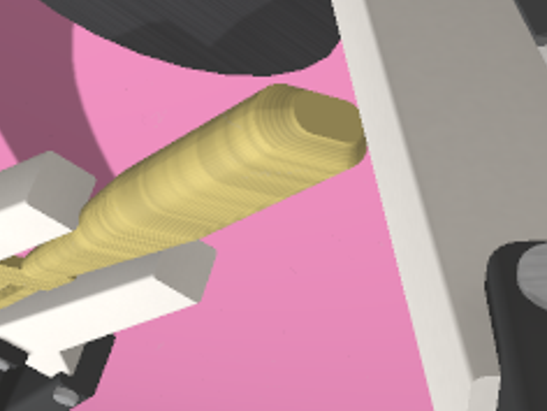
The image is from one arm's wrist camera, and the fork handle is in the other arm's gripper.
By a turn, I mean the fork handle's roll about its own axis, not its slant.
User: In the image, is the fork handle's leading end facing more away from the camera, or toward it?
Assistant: toward

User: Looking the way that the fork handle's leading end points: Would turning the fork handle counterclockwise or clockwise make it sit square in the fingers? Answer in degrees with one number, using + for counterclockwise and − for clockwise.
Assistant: +16

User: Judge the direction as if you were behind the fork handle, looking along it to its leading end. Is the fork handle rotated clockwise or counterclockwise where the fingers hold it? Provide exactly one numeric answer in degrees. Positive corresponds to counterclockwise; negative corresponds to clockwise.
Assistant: -16

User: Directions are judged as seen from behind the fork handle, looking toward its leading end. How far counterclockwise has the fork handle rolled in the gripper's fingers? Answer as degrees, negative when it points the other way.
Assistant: -16
